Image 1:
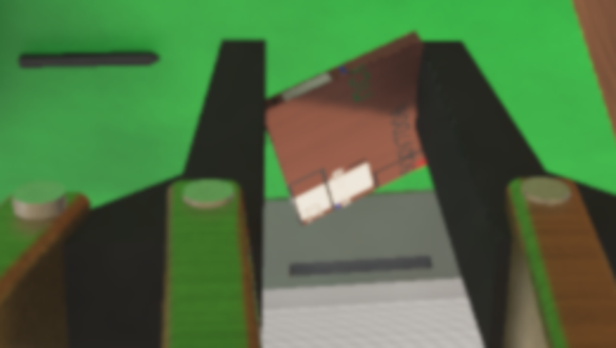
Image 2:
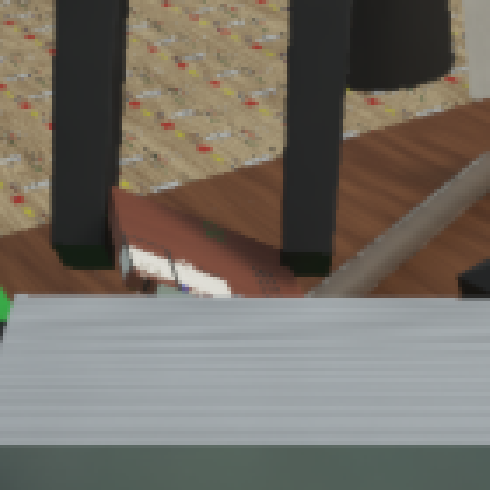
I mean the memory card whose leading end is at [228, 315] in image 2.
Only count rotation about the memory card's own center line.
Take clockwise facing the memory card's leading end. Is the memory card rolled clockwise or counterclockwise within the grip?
clockwise

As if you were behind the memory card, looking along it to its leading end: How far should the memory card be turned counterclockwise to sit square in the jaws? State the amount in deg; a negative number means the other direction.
-23.0
